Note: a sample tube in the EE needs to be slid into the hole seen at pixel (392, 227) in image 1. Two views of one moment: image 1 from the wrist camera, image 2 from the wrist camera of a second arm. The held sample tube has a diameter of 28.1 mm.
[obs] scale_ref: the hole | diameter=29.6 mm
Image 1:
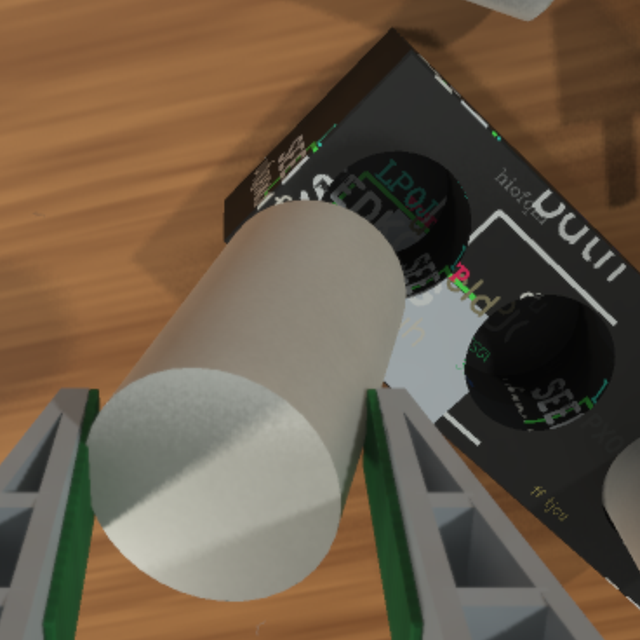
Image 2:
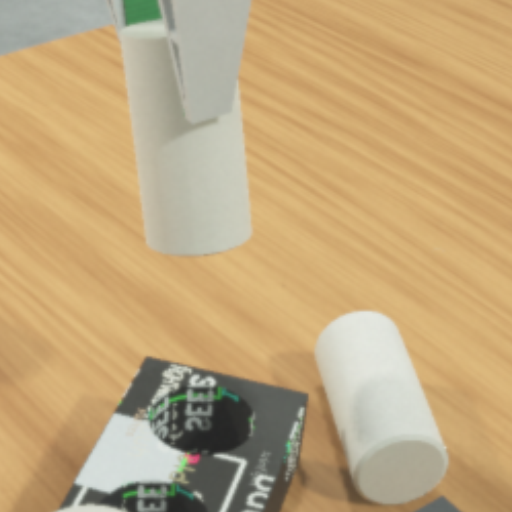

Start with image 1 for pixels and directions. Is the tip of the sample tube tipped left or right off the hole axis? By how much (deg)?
14° right
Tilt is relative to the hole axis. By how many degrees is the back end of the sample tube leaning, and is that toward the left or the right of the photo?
14°, toward the left.
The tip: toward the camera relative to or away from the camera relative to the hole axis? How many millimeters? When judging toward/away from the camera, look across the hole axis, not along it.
11.2 mm toward
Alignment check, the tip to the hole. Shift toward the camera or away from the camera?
Away
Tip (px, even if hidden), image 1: (312, 287)
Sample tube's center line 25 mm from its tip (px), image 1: (275, 358)
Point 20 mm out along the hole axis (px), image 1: (407, 264)
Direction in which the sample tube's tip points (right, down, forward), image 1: [0.25, -0.36, 0.90]
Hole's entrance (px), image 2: (201, 418)
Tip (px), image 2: (199, 239)
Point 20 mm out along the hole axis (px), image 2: (205, 362)
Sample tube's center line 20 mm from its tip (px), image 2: (191, 167)
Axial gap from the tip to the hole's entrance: 46.4 mm
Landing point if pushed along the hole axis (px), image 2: (193, 374)
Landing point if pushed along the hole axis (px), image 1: (296, 197)
